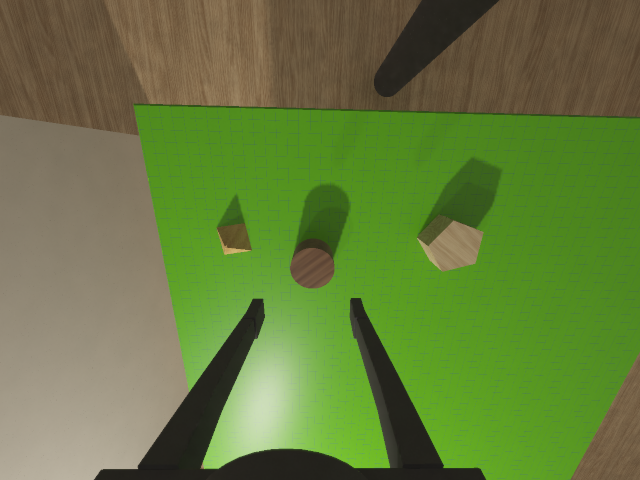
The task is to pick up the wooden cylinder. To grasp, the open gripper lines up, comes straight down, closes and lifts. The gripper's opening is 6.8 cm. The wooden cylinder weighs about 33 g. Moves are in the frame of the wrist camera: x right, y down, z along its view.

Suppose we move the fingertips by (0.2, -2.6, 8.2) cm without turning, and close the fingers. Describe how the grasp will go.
It's held firmly, and lifts cleanly.

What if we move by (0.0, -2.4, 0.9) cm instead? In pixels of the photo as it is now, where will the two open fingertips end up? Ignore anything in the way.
(266, 276) and (348, 276)

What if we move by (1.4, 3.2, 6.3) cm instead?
(291, 321) and (356, 321)
